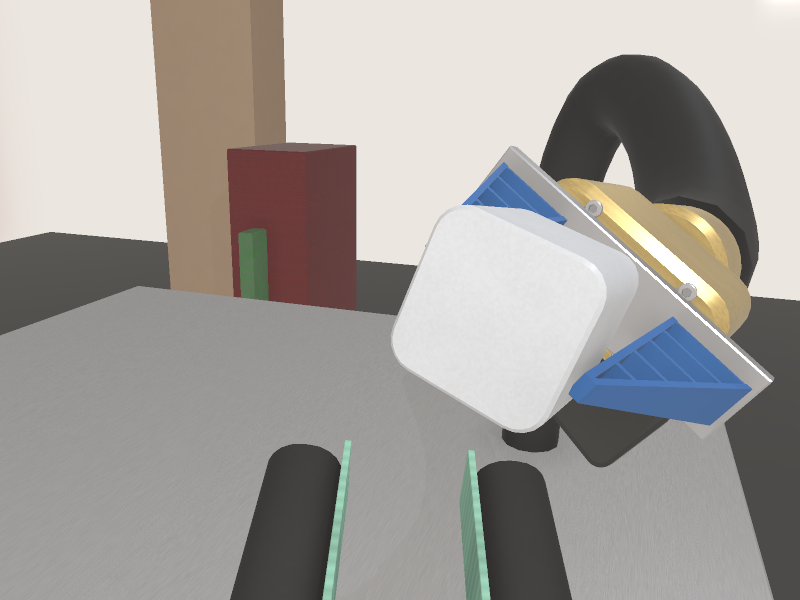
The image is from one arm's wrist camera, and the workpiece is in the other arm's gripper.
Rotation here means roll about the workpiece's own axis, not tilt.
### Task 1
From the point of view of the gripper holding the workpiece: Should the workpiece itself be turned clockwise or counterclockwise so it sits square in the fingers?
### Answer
counterclockwise
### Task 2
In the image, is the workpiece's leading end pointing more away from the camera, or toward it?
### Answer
toward
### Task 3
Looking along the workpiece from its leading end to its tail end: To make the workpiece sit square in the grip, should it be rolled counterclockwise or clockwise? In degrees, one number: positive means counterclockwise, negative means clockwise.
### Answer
-17.0
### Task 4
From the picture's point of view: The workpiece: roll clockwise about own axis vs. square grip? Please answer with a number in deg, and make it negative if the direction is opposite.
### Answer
-17.0
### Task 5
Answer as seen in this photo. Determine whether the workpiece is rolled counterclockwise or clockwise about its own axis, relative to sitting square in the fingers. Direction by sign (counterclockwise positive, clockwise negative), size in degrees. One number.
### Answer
17.0
